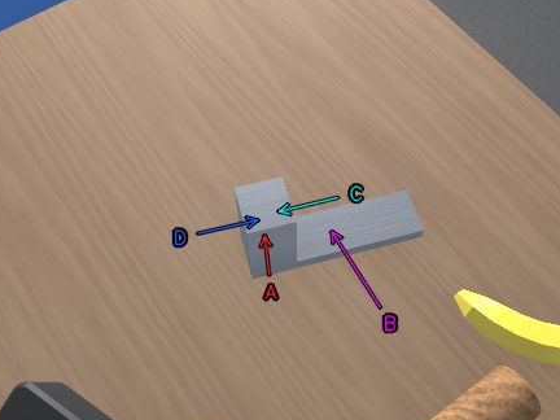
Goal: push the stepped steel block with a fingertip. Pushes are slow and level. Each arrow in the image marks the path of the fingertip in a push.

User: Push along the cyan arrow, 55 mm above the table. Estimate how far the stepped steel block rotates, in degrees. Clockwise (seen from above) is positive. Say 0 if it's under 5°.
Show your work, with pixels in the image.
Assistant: The push goes from (337, 197) to (279, 211).
In the image, it goes mostly left.
The center of mass is at (294, 229). Projected to the push's height, it's at (294, 207).
The push's line passes through the center of mass.
Pushing left, through the center of mass, slides it with almost no turn.
Answer: 0
